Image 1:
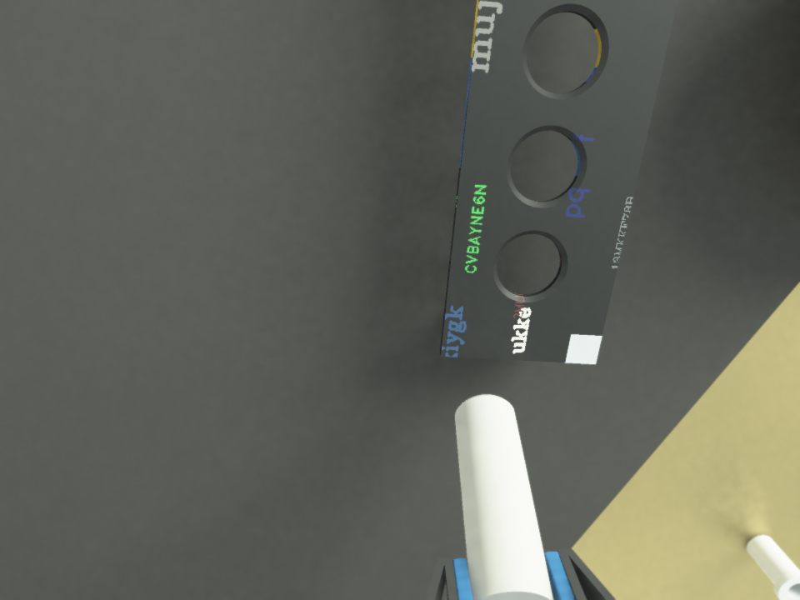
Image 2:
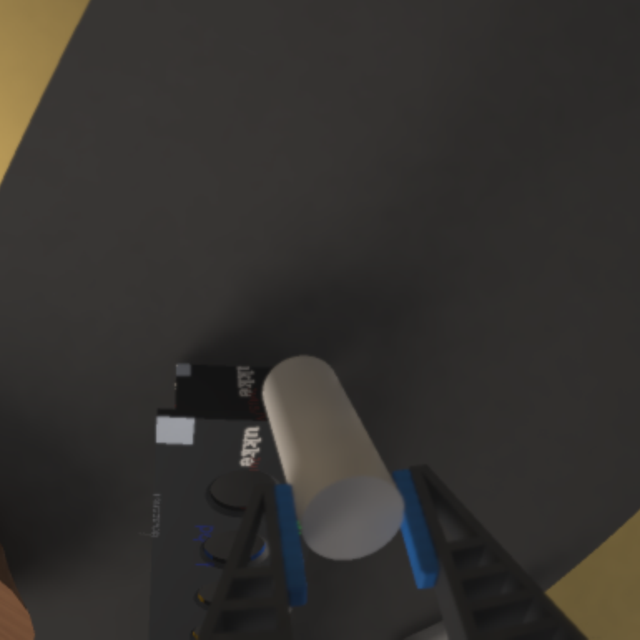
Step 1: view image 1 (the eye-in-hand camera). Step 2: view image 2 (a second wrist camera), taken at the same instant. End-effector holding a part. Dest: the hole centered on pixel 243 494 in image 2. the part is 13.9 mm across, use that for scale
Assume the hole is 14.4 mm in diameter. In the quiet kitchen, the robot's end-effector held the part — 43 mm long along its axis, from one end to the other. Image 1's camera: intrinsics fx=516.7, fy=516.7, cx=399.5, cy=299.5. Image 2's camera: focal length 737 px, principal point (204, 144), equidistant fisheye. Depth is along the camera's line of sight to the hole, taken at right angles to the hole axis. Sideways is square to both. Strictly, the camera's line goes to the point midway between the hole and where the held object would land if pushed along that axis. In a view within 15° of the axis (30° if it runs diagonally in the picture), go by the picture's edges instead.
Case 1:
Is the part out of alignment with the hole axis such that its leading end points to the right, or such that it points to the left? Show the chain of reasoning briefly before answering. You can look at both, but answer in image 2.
Leading end at (299, 388)
30 mm back along its center line: (333, 471)
If it were straight, that would be at (321, 513)
The difference has a component of 14.9 px to the right
At about 6.71 px/mm, that's 14.9 / 6.71 = 2.2 mm
Its rear end leans asin(2.2 / 30) = 4° that way, so its leading end points to the left
Final answer: Left

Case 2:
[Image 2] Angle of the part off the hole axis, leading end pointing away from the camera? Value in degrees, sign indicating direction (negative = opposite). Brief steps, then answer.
Leading end at (299, 388)
30 mm back along its center line: (333, 471)
If it were straight, that would be at (321, 513)
The difference has a component of 34.4 px nearer to the camera
At about 4.14 px/mm, that's 34.4 / 4.14 = 8.3 mm
Its rear end leans asin(8.3 / 30) = 16° that way, so its leading end points further from the camera
Final answer: 16

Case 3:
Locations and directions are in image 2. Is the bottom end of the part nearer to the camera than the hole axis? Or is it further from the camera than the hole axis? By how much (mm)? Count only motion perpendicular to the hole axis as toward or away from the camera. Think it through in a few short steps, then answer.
Image 2: leading end at (299, 388), hole at (243, 494)
Image 1: leading end at (484, 412), hole at (530, 267)
Let g be the gap along the axis, d the offset away from image 2's camera, and s the offset to the right in image 2
s ≈ 13.3 mm
In image 2 it looks -18.9 mm out along the axis: 0.76 g + 0.64 d - 0.03 s = -18.9
In image 1 it looks 19.1 mm out along the axis: 0.39 g - 0.75 d - 0.54 s = 19.1
Solving: g = 3.6 mm, d = -33.2 mm
Final answer: 33.2 mm nearer

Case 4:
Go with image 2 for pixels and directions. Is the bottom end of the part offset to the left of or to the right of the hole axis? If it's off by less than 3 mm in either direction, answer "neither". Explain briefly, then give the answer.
Leading end at (299, 388), hole at (243, 494)
Gap along the axis ≈ 3.8 mm
Pushed straight in, it lands at (297, 375)
Its miss has a component of 66.3 px to the right
Scale that way ≈ 5.01 px/mm
Offset = 66.3 / 5.01 = 13.2 mm
Final answer: Right
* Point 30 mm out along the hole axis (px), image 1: (577, 320)
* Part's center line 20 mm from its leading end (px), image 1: (495, 488)
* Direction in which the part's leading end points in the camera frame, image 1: [0.02, -0.60, 0.80]
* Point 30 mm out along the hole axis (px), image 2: (251, 610)
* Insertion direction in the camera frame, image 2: [-0.01, -0.38, 0.92]
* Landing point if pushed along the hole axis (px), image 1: (481, 403)
